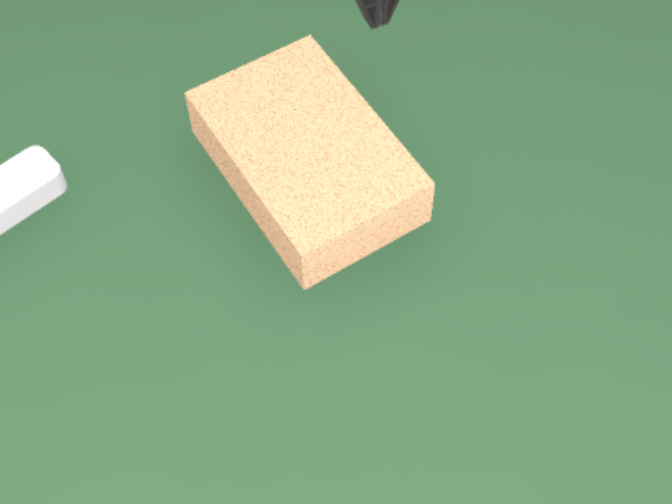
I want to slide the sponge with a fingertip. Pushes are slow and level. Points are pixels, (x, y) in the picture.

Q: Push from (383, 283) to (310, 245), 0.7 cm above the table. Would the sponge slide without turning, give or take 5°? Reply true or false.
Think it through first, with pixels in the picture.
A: In the picture, it goes mostly left.
The center of mass is at (307, 156). Projected to the push's height, it's at (307, 166).
The push's line passes below the center of mass.
Pushing left, below the center of mass, turns it clockwise.
Answer: false
